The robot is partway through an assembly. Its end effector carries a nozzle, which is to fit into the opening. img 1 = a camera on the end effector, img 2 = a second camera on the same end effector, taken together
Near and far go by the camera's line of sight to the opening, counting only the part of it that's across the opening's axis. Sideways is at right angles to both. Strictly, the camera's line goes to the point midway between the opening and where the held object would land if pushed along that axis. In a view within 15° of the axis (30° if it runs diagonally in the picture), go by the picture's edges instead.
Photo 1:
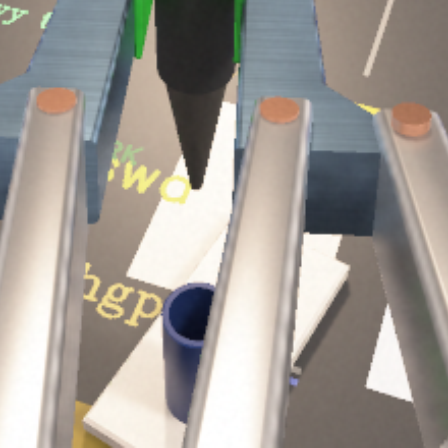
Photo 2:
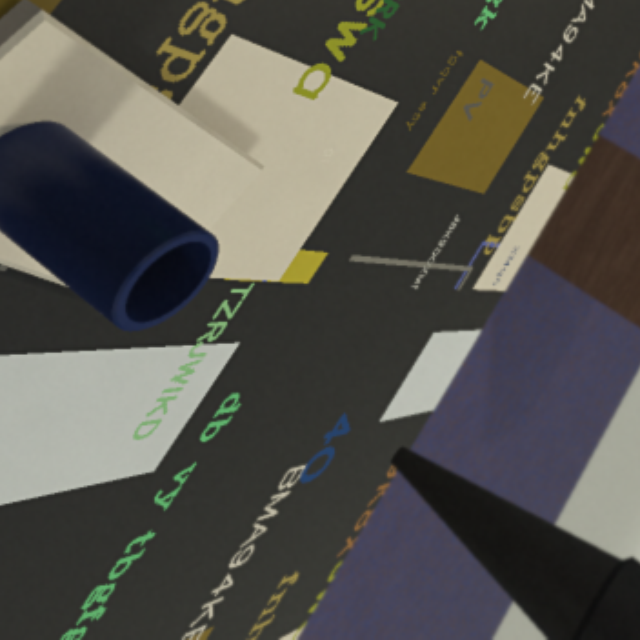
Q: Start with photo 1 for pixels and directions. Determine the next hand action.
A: It's lined up and straight, so slide it straight in.

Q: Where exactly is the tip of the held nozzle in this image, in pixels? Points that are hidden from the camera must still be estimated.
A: (196, 185)

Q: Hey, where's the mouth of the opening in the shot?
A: (198, 313)

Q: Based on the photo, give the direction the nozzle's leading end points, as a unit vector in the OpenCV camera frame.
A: [-0.01, 0.74, 0.67]

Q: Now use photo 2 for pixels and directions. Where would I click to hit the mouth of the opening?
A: (170, 281)

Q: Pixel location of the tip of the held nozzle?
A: (397, 454)

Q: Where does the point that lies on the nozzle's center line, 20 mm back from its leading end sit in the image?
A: (513, 545)

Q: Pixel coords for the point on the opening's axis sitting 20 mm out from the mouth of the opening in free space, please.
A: (264, 354)

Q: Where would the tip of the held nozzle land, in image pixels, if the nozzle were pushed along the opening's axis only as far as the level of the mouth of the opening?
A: (171, 280)

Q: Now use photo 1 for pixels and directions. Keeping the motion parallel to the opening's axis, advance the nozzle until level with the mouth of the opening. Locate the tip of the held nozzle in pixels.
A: (197, 313)
